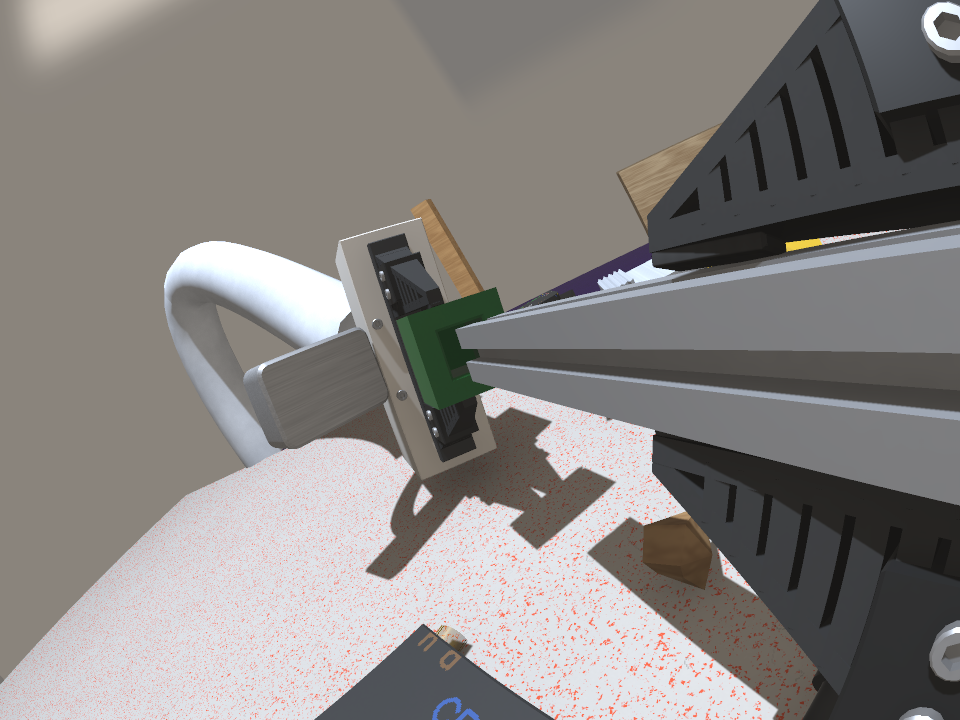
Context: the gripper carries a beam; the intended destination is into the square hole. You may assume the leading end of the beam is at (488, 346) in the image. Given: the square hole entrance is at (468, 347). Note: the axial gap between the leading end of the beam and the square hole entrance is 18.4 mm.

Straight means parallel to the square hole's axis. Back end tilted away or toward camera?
toward

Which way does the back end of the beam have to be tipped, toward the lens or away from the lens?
Away from the lens
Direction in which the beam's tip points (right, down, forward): [-0.26, -0.02, 0.97]

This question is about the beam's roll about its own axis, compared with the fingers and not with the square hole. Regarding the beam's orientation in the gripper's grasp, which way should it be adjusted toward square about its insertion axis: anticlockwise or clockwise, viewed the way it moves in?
Clockwise

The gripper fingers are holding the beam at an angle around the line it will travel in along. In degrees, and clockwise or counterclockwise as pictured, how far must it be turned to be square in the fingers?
18 degrees, clockwise
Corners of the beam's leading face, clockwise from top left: (455, 329), (504, 312), (520, 362), (472, 381)
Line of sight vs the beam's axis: 16 degrees

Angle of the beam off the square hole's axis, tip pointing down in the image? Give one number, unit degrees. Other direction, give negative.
0

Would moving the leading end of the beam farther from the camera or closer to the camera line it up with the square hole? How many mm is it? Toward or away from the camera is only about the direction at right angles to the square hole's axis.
0.0 mm
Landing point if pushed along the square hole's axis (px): (468, 347)
